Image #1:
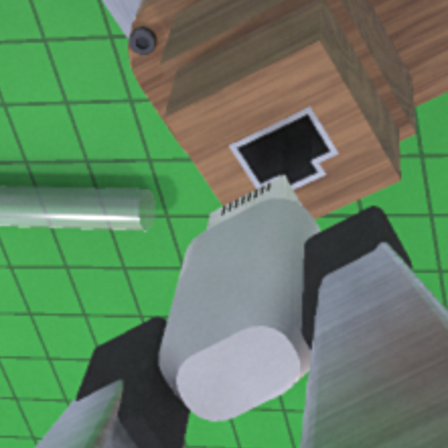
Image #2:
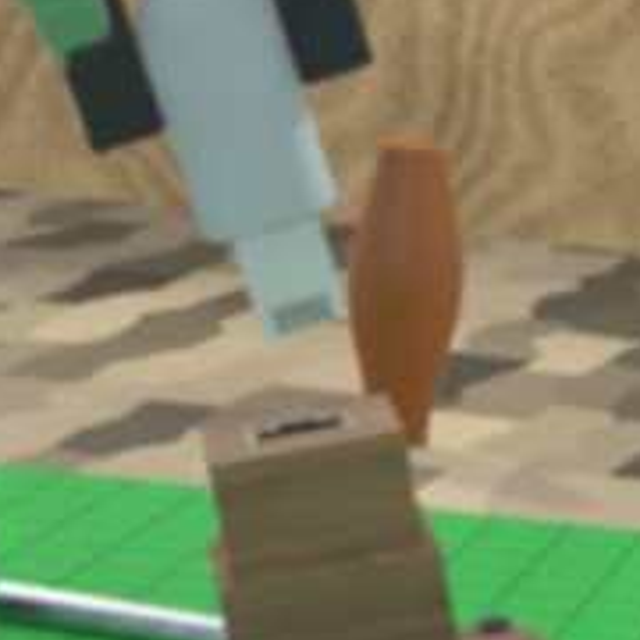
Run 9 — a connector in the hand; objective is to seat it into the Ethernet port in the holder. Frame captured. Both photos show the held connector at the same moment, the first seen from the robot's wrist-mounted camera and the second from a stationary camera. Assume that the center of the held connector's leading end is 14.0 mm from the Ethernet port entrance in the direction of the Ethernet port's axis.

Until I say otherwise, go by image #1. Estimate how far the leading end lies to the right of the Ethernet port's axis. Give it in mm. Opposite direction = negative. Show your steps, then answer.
Leading end at (259, 213), Ethernet port at (283, 149)
Gap along the axis ≈ 14.0 mm
Pushed straight in, it lands at (265, 163)
Its miss has a component of 16.0 px to the left
Scale that way ≈ 6.86 px/mm
Offset = 16.0 / 6.86 = 2.3 mm
Answer: -2.3
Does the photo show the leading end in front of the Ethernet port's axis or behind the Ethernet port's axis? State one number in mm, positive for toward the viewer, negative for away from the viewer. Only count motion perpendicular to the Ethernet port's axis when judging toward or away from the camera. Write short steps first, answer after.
Image #1: leading end at (259, 213), Ethernet port at (283, 149)
Image #2: leading end at (304, 320), Ethernet port at (299, 429)
Let g be the gap along the axis, d the offset away from image #1's camera, and s the offset to the right in image #1
s ≈ -2.3 mm
In image #1 it looks 9.1 mm out along the axis: 0.48 g + 0.88 d + 0.01 s = 9.1
In image #2 it looks 13.9 mm out along the axis: 0.98 g + 0.17 d + 0.11 s = 13.9
Solving: g = 14.0 mm, d = 2.7 mm
Answer: -2.7
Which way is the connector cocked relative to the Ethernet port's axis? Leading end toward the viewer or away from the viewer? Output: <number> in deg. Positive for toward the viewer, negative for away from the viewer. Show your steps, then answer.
If it were straight, the connector would be seen about 32° from end-on
It's seen about 19° from end-on
Its tail end leans 32 - 19 = 13° toward the viewer, so its leading end points away from the viewer
Answer: -13
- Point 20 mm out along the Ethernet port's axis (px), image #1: (275, 222)
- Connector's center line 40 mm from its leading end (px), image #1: (243, 336)
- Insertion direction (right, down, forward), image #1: [0.03, -0.55, 0.83]
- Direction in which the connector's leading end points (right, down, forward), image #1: [0.00, -0.37, 0.93]
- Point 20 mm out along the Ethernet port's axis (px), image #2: (270, 282)
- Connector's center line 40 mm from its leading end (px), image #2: (211, 39)
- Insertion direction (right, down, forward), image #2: [0.17, 0.95, 0.26]
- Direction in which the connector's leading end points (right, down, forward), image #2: [0.26, 0.86, 0.43]
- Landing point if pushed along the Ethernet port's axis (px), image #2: (324, 423)
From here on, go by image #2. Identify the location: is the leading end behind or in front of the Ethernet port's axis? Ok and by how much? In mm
Behind, 0.9 mm
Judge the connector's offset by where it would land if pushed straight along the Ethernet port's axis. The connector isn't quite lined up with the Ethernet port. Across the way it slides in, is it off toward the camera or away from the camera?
away
